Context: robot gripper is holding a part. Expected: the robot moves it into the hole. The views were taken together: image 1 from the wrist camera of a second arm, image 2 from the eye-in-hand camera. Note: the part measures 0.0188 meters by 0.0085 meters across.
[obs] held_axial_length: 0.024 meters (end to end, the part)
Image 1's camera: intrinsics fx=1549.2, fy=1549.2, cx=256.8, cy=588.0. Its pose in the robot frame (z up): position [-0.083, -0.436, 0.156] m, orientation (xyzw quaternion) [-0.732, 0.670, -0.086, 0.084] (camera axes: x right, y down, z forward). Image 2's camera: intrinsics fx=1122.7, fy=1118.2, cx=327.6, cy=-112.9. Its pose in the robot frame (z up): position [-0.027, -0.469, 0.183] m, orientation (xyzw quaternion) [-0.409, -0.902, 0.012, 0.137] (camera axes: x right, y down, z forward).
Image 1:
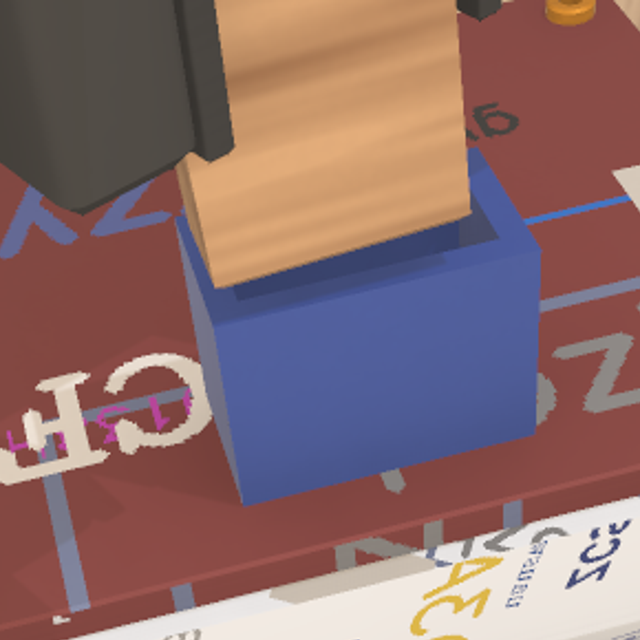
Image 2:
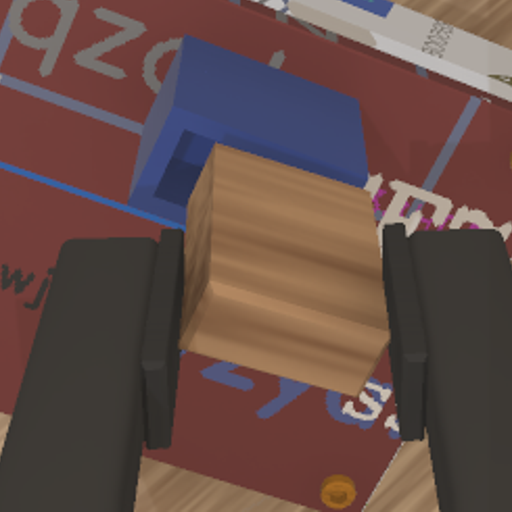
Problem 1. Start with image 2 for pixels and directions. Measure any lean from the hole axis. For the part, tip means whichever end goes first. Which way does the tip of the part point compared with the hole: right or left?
Left

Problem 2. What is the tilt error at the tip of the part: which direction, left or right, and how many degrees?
Left, 2°

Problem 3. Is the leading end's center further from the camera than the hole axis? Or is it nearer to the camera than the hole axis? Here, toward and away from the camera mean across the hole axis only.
Nearer

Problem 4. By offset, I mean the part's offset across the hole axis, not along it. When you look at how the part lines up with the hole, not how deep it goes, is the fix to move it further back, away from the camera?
Yes

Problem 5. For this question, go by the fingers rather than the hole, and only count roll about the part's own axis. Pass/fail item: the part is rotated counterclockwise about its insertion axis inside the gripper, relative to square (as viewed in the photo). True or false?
False

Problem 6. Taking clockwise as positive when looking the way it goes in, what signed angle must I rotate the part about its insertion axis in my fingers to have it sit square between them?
-23°

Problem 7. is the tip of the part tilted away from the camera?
no

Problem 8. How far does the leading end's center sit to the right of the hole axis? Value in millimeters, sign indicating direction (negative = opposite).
3.6
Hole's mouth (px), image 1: [351, 232]
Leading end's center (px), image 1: [327, 227]
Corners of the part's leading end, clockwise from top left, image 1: [202, 235], [426, 170], [458, 220], [224, 287]
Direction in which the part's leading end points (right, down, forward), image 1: [0.16, 0.67, 0.72]
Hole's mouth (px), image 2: [248, 191]
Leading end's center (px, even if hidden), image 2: [279, 192]
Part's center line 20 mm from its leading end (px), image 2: [285, 319]
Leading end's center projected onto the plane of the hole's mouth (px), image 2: [279, 176]
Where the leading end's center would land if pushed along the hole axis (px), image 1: [331, 265]

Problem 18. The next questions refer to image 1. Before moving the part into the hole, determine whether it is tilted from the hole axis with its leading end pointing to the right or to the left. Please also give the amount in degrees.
Right, 3°

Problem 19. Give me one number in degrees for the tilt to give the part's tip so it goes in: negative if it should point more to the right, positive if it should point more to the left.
+3°
